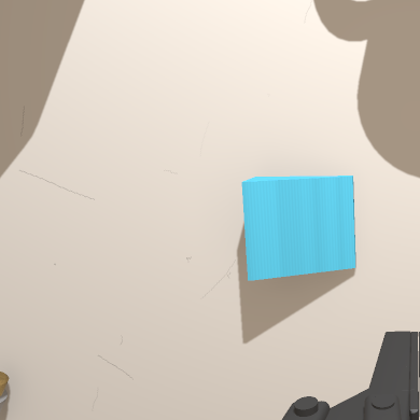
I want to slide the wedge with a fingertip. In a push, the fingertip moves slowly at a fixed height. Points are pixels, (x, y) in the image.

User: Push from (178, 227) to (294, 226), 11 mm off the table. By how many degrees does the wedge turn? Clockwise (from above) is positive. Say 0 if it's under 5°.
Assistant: 0
